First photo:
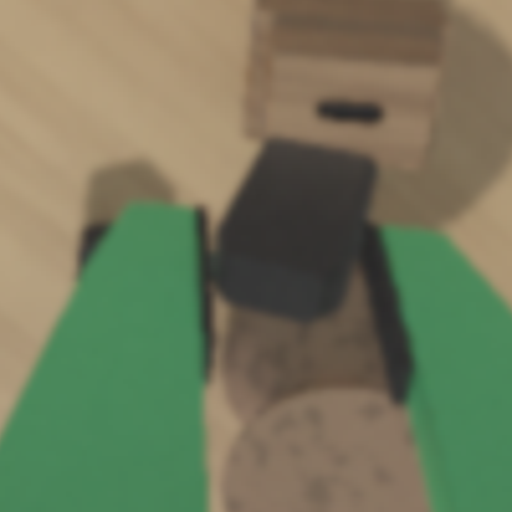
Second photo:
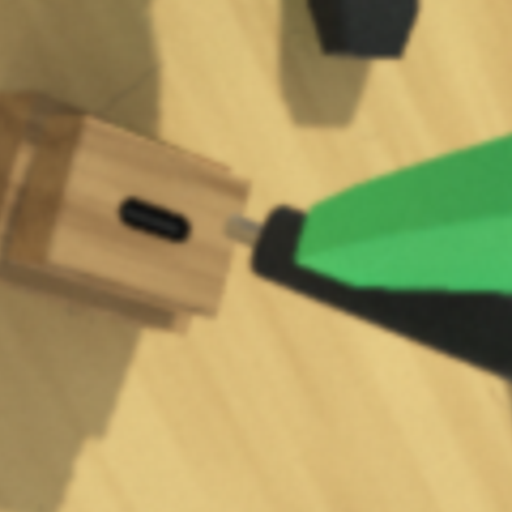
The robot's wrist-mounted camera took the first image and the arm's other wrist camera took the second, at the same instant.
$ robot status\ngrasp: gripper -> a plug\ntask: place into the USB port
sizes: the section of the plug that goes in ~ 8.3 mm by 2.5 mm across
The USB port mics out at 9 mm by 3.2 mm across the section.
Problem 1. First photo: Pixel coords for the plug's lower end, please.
(325, 154)
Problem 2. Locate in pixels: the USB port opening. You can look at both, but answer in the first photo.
(349, 112)
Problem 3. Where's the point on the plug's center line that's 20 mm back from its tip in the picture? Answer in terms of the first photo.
(301, 210)
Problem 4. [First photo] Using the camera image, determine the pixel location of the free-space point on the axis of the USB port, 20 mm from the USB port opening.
(365, 193)
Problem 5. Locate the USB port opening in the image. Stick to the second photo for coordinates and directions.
(155, 220)
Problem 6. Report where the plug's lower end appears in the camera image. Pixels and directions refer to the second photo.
(250, 234)
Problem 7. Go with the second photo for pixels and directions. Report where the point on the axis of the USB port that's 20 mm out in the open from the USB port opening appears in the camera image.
(270, 228)
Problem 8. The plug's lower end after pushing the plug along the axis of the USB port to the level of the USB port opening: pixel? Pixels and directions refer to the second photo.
(187, 229)
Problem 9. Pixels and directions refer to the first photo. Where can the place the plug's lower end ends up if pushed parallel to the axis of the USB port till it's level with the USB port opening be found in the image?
(318, 110)
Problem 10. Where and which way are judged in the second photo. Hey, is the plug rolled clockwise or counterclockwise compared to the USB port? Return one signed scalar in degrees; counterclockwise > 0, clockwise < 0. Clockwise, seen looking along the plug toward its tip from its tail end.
-2.2
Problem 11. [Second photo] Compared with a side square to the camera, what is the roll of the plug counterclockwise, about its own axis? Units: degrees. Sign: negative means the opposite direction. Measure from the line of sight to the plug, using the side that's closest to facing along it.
-2.0
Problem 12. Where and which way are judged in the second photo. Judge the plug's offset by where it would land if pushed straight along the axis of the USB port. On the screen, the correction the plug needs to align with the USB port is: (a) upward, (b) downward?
(a) upward
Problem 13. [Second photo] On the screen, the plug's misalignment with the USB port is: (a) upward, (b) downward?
(b) downward
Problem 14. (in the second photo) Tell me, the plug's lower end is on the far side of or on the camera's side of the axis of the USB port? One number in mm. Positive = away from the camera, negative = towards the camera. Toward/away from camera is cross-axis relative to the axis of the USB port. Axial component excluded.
+4
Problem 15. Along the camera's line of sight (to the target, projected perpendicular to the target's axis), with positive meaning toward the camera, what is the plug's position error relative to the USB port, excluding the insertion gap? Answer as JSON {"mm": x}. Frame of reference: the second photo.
{"mm": -4}
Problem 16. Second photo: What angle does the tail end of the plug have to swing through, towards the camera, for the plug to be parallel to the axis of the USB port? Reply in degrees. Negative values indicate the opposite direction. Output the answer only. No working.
+9.7
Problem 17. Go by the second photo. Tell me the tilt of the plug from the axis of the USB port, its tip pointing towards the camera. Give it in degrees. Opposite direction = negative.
+9.7
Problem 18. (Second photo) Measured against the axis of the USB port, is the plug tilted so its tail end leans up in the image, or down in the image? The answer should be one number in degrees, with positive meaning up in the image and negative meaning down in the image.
-12.7
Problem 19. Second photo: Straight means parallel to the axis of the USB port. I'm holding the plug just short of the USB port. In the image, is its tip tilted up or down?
Up
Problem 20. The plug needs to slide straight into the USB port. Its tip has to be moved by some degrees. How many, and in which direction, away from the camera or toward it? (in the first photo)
13.1 degrees, toward the camera.
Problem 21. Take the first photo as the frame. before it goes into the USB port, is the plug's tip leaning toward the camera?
no
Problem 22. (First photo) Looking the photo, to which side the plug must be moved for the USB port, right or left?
Right
